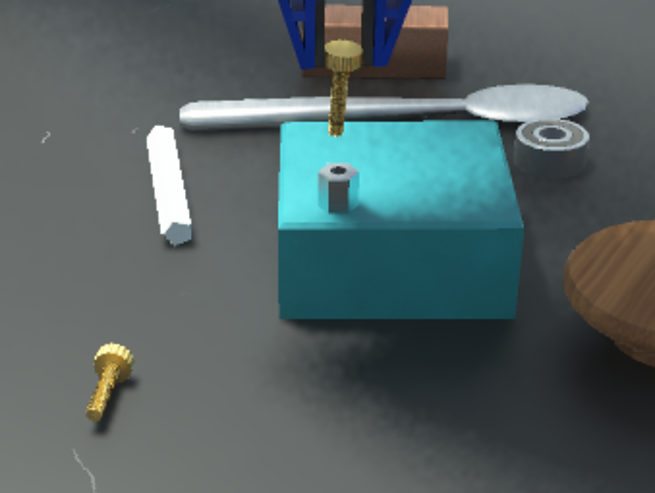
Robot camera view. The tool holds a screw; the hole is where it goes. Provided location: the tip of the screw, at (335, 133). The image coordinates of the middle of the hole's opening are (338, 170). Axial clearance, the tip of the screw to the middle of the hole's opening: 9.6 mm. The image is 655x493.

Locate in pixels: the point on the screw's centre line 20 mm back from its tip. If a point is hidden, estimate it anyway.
(342, 60)
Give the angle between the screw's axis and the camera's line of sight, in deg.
61°
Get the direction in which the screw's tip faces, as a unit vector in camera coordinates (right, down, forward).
[-0.04, 0.78, 0.62]
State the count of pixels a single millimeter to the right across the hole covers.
3.9
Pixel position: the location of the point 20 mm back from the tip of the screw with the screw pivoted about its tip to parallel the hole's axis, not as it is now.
(336, 58)
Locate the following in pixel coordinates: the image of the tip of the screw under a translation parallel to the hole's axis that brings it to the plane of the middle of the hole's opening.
(335, 167)
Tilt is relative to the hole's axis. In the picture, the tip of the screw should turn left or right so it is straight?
right
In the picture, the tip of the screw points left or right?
left
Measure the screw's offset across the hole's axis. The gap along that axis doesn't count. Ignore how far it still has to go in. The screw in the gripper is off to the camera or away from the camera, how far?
Away from the camera, 1.7 mm.
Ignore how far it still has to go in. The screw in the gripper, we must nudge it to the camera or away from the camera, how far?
To the camera, 1.7 mm.
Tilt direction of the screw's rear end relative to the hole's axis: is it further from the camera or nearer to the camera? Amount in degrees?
Nearer, 3°
